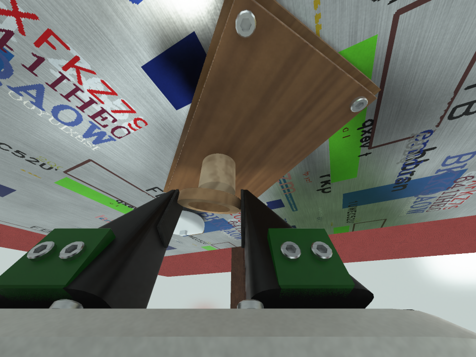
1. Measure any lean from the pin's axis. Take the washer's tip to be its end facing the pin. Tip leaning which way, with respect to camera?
Toward the camera.

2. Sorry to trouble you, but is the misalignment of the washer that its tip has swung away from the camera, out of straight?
No

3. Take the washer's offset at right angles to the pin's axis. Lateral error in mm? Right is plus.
-2.8 mm

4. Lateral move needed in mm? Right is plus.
2.8 mm

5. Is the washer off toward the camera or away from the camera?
toward the camera

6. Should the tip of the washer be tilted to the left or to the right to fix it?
The tip should be tilted to the left.
